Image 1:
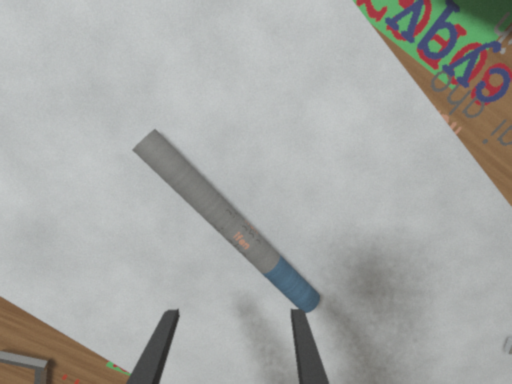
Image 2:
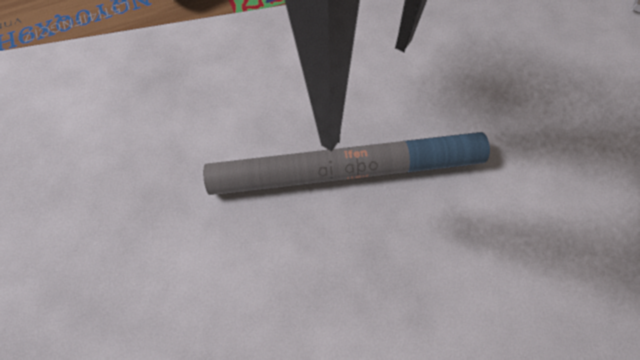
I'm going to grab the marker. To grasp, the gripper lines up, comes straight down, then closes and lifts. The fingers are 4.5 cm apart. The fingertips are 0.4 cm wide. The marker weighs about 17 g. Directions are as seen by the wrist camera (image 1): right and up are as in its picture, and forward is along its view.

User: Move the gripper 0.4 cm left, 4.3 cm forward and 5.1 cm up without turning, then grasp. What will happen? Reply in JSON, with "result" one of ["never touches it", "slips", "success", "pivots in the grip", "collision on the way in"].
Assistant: {"result": "collision on the way in"}
